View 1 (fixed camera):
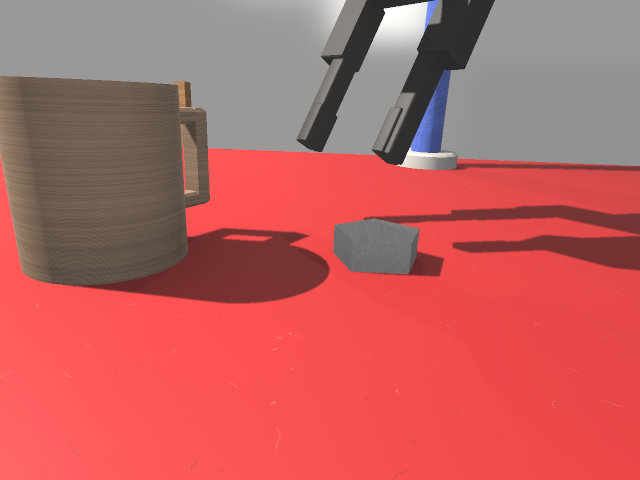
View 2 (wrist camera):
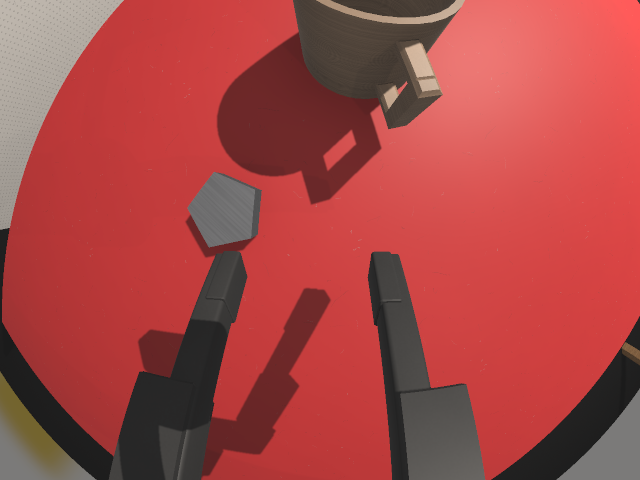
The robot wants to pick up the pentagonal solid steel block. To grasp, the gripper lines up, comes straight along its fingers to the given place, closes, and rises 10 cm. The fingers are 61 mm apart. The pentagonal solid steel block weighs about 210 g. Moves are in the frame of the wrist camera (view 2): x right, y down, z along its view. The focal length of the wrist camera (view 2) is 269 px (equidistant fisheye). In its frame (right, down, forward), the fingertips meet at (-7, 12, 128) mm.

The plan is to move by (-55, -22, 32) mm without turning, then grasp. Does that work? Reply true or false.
false

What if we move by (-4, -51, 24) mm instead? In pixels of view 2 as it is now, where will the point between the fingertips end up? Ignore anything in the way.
(300, 172)

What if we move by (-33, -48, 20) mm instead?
(249, 177)

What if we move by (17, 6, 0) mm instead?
(341, 278)

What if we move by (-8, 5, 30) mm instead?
(294, 269)
